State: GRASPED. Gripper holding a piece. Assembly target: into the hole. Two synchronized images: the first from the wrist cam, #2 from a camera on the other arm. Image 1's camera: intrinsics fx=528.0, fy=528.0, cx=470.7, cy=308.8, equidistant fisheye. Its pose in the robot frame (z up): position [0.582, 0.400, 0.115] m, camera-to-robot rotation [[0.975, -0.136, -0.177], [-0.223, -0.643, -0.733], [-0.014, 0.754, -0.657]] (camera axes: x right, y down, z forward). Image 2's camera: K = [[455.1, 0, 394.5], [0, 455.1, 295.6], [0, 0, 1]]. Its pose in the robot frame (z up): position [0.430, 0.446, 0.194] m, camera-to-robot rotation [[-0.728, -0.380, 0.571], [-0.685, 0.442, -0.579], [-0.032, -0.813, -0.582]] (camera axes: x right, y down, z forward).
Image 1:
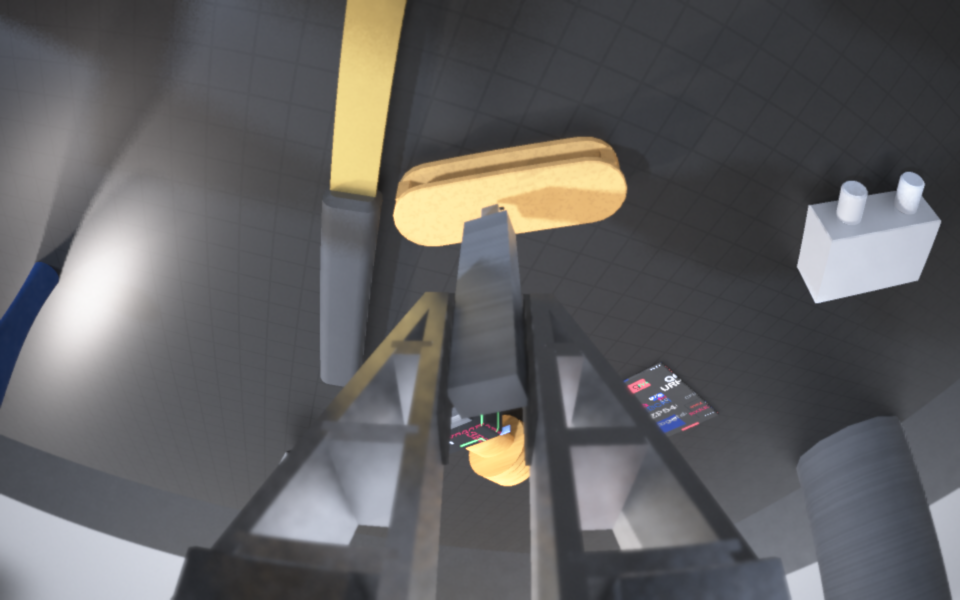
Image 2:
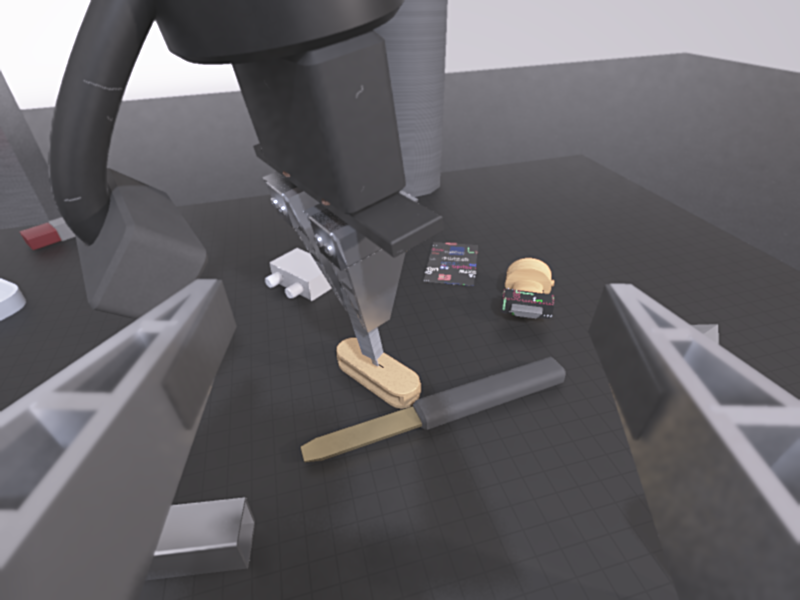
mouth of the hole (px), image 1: (495, 209)
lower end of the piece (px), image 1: (490, 207)
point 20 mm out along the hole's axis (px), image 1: (497, 265)
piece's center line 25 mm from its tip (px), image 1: (489, 268)
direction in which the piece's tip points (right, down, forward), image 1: [0.03, -0.64, 0.77]
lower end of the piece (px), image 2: (375, 364)
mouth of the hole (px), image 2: (380, 366)
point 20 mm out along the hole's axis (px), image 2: (379, 339)
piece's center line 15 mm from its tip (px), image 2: (370, 346)
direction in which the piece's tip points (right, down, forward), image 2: [0.15, 0.74, 0.66]
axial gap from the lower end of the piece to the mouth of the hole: 4.5 mm
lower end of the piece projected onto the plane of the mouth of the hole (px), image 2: (376, 370)
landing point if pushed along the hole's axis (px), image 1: (489, 195)
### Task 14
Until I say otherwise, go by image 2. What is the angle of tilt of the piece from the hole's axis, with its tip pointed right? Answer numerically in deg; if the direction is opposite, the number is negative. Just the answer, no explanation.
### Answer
7
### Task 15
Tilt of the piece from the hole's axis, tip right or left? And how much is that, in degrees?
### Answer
right, 7°
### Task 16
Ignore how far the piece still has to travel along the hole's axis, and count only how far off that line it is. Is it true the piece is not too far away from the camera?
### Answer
Yes
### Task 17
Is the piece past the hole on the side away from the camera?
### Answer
No
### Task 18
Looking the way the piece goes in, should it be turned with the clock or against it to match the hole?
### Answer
With it
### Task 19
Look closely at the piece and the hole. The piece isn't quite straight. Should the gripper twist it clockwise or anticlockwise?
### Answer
clockwise
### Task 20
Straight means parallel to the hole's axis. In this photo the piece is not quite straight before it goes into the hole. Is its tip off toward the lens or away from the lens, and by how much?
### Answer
Away from the lens, 5°
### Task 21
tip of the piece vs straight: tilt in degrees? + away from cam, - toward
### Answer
+5°
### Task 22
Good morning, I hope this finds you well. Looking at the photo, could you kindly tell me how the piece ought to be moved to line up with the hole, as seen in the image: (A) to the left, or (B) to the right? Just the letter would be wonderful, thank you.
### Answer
B
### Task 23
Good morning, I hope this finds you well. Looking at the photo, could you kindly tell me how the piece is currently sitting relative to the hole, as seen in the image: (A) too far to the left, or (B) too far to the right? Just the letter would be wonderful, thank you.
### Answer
A
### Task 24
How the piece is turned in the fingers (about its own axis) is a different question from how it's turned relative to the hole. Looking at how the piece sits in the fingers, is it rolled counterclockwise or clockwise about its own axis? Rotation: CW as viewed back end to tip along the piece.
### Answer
counterclockwise
